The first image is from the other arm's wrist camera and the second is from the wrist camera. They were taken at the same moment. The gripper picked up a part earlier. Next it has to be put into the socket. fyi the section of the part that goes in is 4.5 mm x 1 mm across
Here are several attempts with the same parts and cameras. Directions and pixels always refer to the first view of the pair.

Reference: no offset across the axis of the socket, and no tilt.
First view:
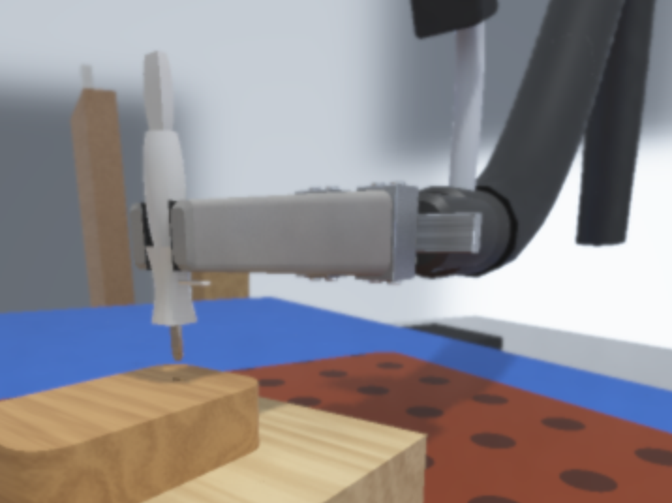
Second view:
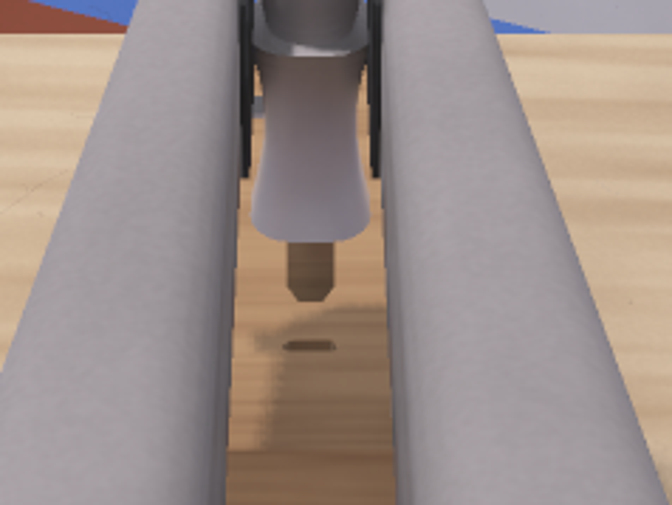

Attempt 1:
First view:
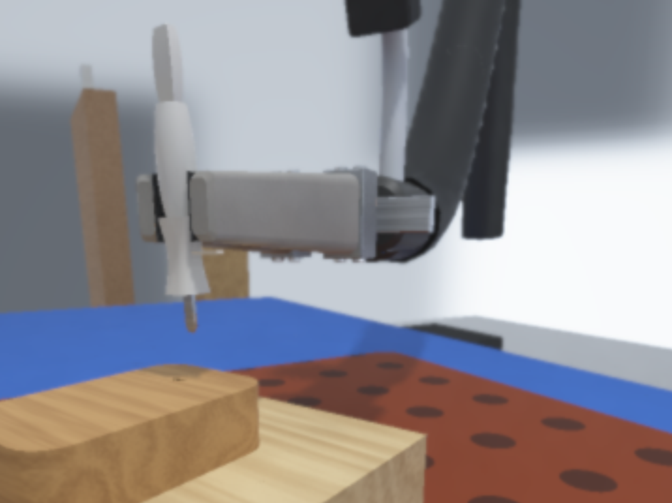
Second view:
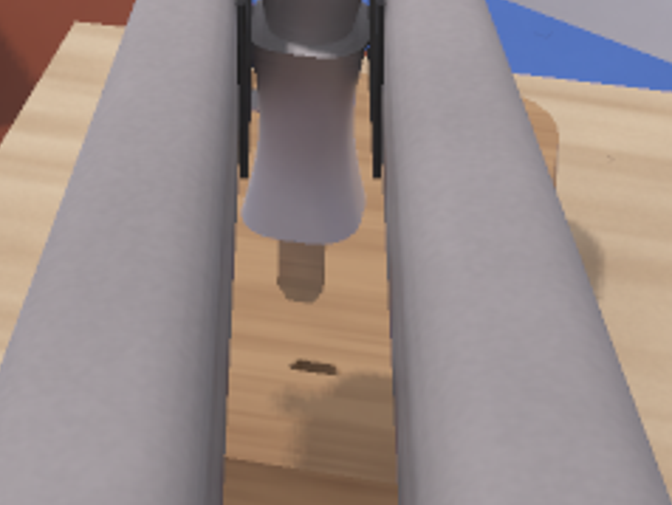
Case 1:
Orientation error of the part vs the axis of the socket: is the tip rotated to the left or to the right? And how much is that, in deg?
Right, 1°
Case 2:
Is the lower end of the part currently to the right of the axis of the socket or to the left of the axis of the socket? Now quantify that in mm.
Right, 4.5 mm
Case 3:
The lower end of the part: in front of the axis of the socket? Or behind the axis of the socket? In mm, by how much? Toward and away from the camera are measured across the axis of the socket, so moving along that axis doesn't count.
Behind, 3.3 mm
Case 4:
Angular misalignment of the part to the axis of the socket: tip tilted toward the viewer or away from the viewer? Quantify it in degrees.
Toward, 1°
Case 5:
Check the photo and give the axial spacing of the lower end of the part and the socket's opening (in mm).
12.8 mm

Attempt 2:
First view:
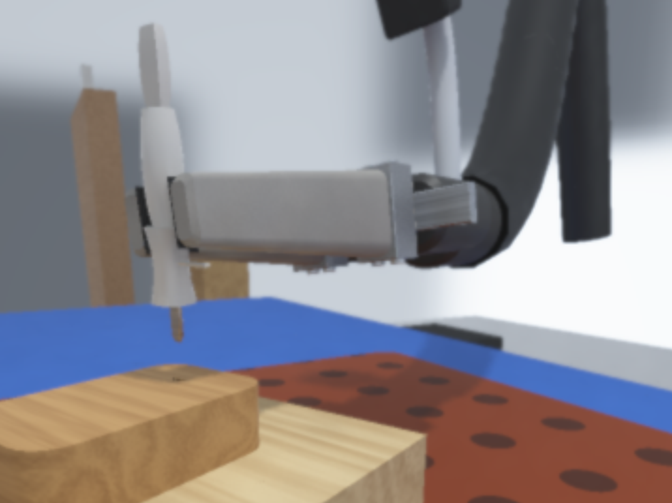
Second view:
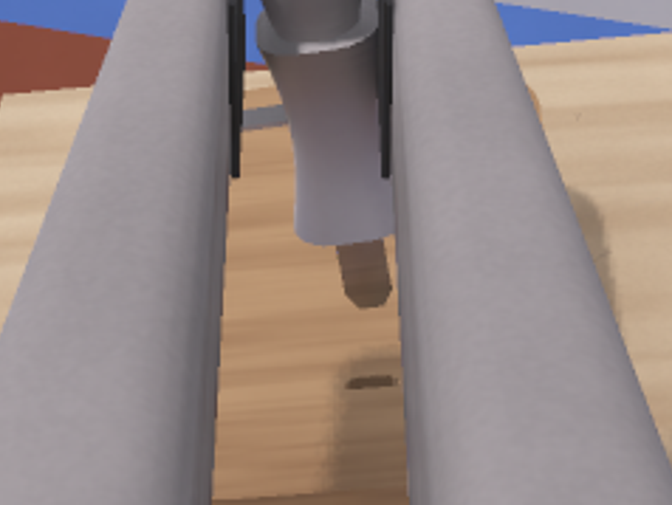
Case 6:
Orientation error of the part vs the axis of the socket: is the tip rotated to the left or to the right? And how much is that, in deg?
Right, 1°
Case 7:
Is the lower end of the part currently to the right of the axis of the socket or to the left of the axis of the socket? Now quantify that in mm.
Right, 0.4 mm
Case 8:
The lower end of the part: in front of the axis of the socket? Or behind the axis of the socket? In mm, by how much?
Behind, 1.9 mm
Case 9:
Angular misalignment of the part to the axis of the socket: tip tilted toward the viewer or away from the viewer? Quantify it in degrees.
Away, 4°
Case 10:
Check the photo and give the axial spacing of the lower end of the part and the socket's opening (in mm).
10.6 mm

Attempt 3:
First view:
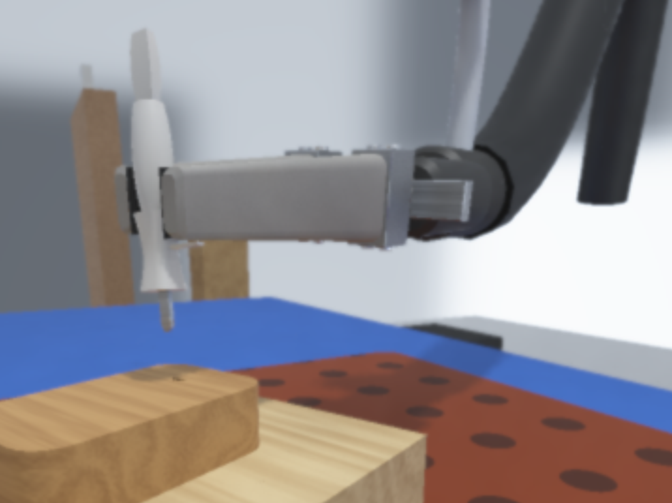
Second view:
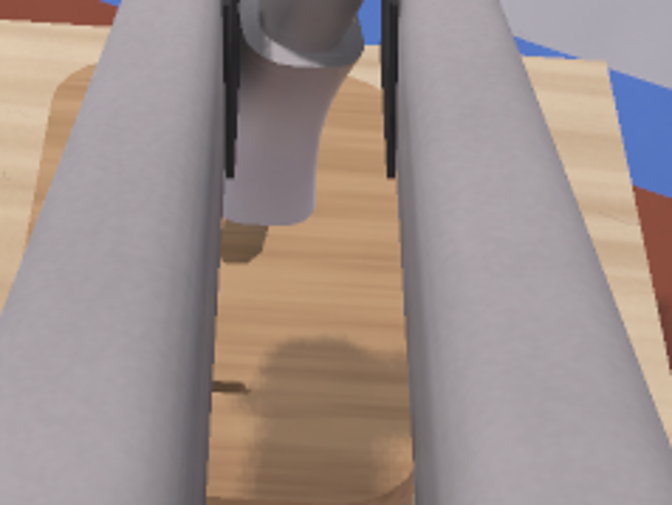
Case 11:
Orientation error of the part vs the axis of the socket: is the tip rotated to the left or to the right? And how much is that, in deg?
Right, 1°
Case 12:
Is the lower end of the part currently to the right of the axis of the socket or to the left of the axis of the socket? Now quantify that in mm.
Left, 2.1 mm
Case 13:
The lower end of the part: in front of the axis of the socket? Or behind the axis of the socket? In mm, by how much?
In front, 1.6 mm
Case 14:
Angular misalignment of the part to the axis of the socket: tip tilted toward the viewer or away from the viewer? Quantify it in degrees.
Toward, 9°
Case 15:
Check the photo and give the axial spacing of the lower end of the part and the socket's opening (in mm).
14.1 mm

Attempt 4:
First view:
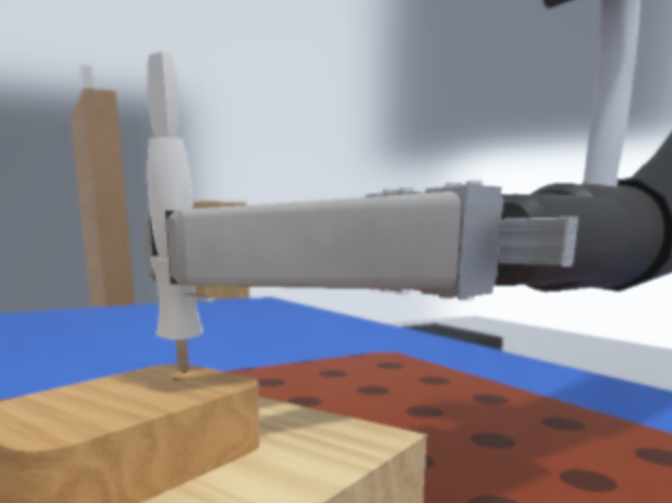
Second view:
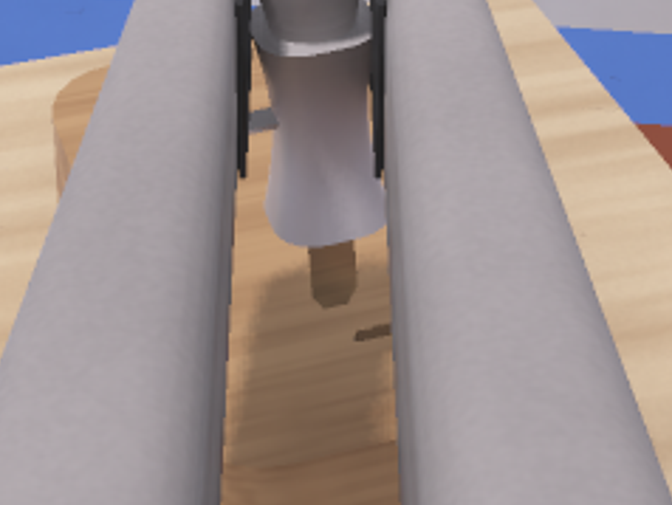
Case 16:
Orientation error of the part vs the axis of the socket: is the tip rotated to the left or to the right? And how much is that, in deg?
0°
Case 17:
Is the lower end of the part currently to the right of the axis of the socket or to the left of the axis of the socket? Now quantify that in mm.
Right, 1.3 mm
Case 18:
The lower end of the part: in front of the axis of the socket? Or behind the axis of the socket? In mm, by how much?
In front, 4.0 mm
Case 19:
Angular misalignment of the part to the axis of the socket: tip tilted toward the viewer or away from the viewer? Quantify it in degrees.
Away, 4°
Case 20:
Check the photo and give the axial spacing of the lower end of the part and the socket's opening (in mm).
2.9 mm

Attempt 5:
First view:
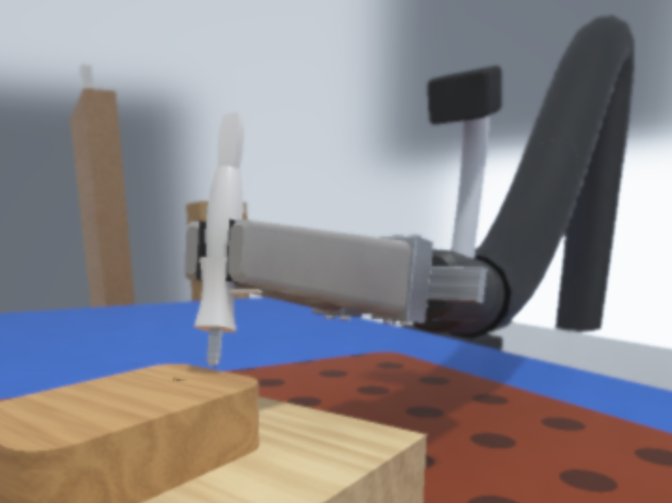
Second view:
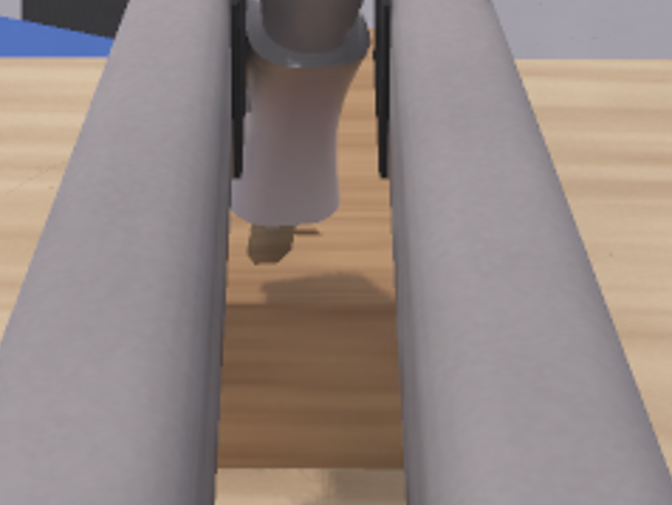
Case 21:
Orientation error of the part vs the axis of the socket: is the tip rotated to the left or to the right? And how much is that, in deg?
Left, 8°
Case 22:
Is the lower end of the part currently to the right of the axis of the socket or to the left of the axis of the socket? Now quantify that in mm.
Right, 9.7 mm
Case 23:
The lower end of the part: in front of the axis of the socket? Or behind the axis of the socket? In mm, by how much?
Behind, 4.6 mm
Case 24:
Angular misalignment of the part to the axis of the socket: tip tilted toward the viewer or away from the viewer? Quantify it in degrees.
Toward, 18°
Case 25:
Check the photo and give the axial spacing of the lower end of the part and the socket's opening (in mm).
2.3 mm
